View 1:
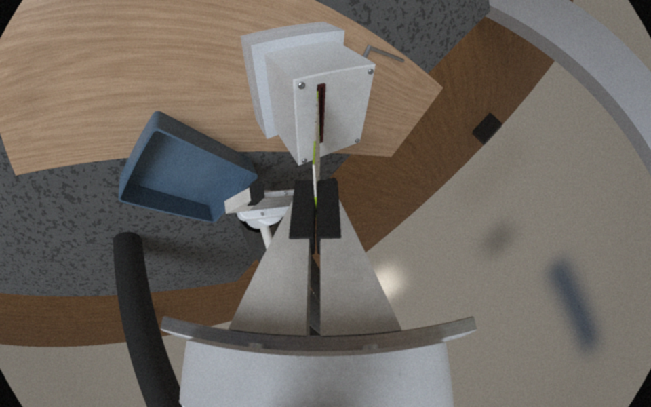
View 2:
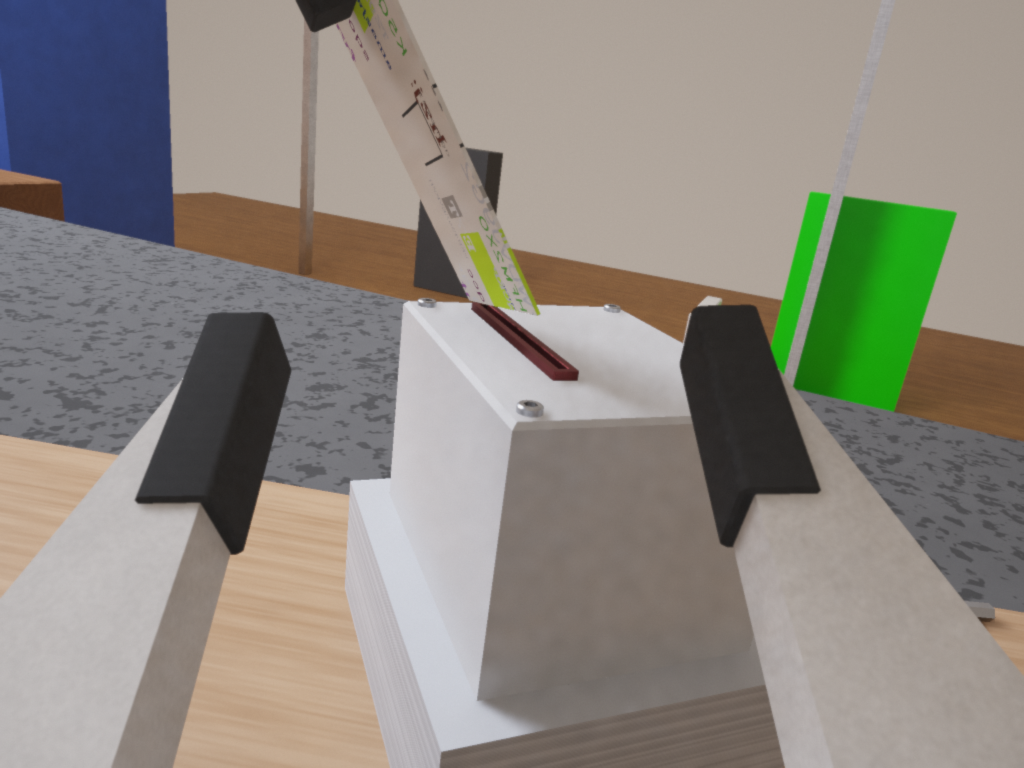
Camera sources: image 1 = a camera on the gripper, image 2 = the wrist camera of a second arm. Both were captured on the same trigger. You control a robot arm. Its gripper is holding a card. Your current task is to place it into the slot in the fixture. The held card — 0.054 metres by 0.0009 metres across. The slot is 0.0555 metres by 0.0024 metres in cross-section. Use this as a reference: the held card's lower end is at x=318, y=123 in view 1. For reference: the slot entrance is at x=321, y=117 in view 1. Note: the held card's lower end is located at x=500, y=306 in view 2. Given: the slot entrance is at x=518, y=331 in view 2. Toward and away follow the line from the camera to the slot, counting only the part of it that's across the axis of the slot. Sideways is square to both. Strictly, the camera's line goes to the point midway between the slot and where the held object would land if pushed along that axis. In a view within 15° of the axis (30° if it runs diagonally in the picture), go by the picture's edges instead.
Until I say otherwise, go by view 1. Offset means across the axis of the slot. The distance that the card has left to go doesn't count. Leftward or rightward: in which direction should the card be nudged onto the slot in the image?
Rightward

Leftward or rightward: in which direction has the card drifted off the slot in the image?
Leftward

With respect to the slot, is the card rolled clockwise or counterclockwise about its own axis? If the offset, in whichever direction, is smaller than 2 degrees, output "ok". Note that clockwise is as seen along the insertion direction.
ok

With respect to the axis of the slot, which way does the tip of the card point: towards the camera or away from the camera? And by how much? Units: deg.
26.4 degrees away

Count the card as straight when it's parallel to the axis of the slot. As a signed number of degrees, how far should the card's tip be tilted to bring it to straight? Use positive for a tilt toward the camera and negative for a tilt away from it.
+26.4°

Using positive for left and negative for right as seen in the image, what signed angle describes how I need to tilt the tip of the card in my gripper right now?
17.8°

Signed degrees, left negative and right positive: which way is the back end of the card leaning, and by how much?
-17.8°

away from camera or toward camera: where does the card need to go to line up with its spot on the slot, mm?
away from camera, 2.9 mm
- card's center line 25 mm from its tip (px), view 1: x=318, y=140
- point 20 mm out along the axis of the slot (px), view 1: x=334, y=131
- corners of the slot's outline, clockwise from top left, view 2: x=479, y=303, x=487, y=303, x=568, y=368, x=558, y=368
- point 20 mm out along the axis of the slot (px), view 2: x=528, y=253
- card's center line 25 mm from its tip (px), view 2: x=455, y=212
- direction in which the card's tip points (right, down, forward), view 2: [0.42, 0.86, 0.30]
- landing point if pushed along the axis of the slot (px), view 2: x=497, y=331
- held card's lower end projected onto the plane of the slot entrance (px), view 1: x=314, y=119

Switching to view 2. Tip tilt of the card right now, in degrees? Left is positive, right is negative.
-31.5°

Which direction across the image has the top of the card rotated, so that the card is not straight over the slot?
Left

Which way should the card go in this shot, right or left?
It should go right.

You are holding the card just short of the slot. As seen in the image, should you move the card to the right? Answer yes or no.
Yes

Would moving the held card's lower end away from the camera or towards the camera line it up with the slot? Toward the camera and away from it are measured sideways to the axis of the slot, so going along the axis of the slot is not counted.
away

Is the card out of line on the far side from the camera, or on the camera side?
On the camera side, 2.4 mm.
